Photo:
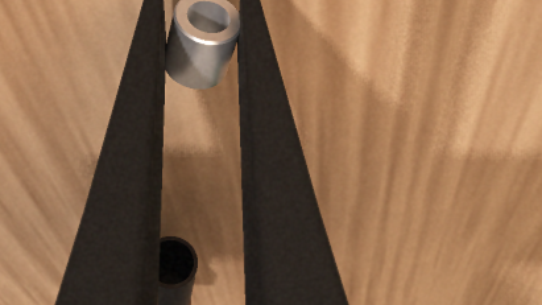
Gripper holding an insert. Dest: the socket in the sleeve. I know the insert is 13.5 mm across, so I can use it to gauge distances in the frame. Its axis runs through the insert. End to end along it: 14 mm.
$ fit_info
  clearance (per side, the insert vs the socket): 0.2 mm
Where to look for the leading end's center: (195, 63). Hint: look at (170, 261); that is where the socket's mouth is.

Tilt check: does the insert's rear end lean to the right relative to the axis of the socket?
Yes

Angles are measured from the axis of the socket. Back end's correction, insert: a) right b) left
b

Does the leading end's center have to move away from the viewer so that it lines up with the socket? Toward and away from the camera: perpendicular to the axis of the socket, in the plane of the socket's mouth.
No

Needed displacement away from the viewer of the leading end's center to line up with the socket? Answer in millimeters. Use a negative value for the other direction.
-5.3

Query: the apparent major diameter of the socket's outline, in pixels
46 px

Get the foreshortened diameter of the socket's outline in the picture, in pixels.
44 px

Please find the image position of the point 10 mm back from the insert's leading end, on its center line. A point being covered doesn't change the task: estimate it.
(204, 30)

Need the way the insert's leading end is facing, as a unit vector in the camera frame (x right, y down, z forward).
[-0.19, 0.65, 0.74]

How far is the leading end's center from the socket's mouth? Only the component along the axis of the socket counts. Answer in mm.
90.2 mm

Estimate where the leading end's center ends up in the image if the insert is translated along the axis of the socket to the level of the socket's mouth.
(170, 244)

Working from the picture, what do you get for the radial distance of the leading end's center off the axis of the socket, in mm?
5.4 mm
